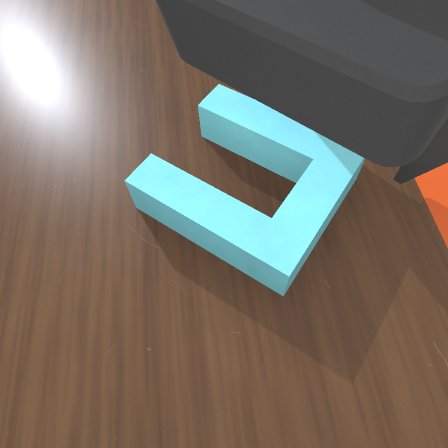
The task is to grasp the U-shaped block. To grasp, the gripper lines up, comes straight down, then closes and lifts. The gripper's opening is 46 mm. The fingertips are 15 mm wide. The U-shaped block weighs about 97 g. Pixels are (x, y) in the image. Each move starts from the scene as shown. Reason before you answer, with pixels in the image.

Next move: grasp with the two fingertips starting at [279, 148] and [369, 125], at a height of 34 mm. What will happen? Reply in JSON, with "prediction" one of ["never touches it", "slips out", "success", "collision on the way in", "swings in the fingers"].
Way in: clear.
Between the pads: nothing. They close 9 mm short of it.
Answer: {"prediction": "never touches it"}

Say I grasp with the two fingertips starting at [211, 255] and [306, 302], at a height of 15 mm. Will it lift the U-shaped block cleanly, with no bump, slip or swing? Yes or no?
Way in: a finger hits the U-shaped block at [218, 235].
Answer: No
